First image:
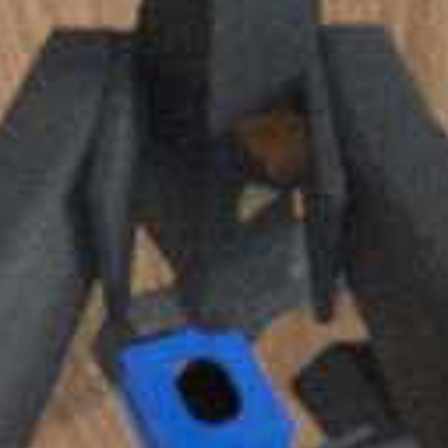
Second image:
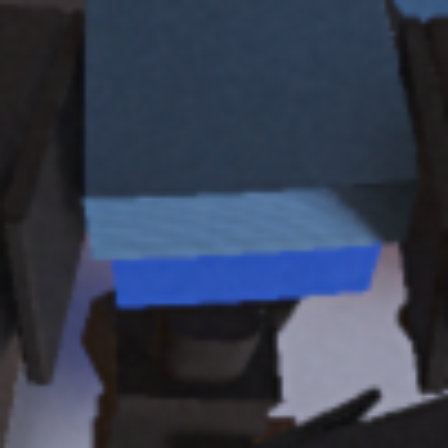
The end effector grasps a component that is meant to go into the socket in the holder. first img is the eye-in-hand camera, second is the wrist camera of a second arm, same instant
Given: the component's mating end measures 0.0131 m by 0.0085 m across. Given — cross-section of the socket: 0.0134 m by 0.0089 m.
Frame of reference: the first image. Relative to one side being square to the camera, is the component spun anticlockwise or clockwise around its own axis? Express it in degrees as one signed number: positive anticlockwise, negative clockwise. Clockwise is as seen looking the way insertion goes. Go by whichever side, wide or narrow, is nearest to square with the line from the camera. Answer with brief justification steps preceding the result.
Across its tip, its midline runs from [183, 315] to [232, 299]
Square to the camera, that would run from [181, 305] to [235, 308]
So it's rolled about 28° anticlockwise
=> 28
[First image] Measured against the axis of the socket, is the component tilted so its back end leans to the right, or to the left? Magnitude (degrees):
2 degrees left
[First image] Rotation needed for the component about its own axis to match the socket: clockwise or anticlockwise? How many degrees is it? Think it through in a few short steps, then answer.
Across its tip, its midline runs from [183, 315] to [232, 299]
Matched to the socket, that would run from [183, 314] to [232, 299]
So it's rolled about 2° anticlockwise
=> 2 degrees clockwise
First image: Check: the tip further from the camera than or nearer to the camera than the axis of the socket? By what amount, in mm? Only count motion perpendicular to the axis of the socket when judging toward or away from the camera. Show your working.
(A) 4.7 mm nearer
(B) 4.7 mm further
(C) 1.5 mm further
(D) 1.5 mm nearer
The first image: tip at [208, 307], socket at [207, 390]
The second image: tip at [215, 313], socket at [235, 213]
Let g be the gap along the axis, d the offset away from the first image's camera, and s the offset to the right in the first image
s ≈ -1.0 mm
In the first image it looks 12.8 mm out along the axis: 0.45 g + 0.89 d + 0.01 s = 12.8
In the second image it looks -1.8 mm across the axis (right is positive): -0.81 d + 0.59 s = -1.8
Solving: g = 25.5 mm, d = 1.5 mm
=> C
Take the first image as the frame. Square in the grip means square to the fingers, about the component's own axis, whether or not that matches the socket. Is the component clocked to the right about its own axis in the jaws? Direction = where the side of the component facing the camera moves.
Yes
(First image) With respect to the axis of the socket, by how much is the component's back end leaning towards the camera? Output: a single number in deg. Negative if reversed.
-10
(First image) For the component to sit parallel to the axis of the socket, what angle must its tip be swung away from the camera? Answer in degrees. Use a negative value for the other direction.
10
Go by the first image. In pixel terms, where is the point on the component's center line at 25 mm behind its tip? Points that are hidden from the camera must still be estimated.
[213, 181]
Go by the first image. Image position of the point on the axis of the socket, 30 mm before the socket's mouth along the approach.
[216, 299]
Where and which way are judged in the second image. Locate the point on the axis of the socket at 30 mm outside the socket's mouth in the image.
[228, 328]
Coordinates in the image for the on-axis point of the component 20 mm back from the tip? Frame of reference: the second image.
[189, 378]
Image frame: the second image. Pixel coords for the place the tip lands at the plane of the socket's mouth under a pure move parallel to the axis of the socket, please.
[218, 213]
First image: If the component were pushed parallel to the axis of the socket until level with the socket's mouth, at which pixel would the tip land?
[202, 382]
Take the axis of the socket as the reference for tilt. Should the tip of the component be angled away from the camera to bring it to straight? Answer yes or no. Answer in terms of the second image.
no
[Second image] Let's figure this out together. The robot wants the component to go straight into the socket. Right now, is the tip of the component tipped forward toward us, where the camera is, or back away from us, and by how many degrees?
Back away from us, 4 degrees.
